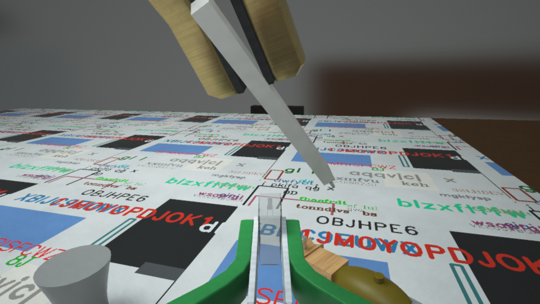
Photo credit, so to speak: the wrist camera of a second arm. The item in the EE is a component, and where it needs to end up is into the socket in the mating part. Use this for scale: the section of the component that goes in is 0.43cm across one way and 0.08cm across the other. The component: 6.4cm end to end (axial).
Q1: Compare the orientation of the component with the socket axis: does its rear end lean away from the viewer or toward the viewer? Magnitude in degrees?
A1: toward, 19 degrees

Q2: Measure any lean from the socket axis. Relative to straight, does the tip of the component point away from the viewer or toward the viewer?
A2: away

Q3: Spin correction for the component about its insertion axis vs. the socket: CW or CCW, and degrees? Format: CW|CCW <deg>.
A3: CW 9

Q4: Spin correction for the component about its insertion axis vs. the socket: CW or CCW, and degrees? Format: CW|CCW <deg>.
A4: CW 9

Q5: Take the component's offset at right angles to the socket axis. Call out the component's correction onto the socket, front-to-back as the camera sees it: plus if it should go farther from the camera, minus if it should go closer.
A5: -10 mm

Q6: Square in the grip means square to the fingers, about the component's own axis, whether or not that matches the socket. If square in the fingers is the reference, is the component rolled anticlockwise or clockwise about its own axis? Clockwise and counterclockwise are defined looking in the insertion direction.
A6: anticlockwise

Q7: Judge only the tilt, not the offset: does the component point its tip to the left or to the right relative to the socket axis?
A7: right
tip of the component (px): (331, 182)
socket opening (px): (270, 203)
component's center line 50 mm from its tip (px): (243, 62)
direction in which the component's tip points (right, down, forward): [0.50, 0.56, 0.66]
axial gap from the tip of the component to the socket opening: 2 mm
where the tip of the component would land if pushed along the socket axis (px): (331, 187)
